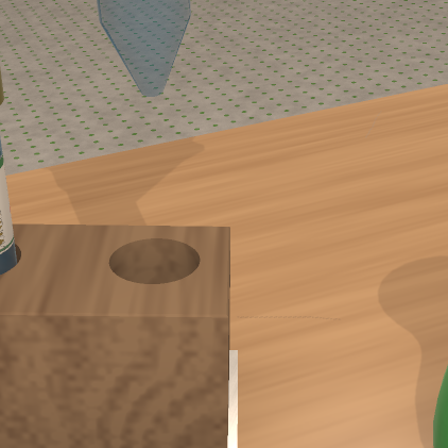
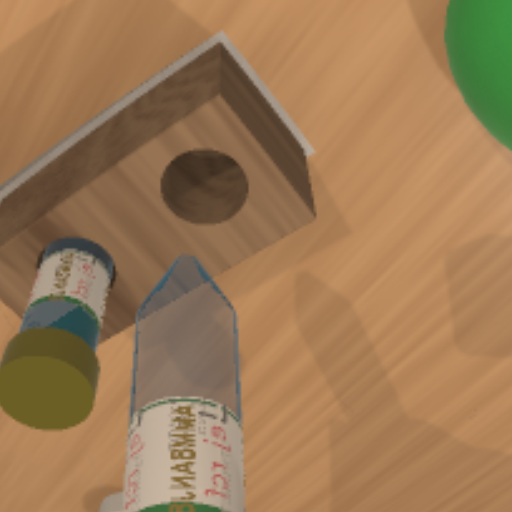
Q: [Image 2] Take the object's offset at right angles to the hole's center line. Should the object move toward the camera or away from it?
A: away
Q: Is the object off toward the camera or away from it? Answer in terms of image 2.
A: toward
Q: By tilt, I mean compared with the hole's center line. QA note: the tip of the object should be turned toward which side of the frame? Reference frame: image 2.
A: Right
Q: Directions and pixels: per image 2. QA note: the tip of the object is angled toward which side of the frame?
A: Left
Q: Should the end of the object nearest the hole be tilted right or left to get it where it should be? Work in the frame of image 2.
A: right
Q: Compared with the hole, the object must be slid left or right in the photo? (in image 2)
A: Right
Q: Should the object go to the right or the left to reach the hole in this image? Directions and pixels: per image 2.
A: The right
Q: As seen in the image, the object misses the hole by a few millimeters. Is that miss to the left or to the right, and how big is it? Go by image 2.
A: To the left, 3 mm
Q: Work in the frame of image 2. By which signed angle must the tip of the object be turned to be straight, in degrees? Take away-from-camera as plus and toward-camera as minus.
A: +6.5°
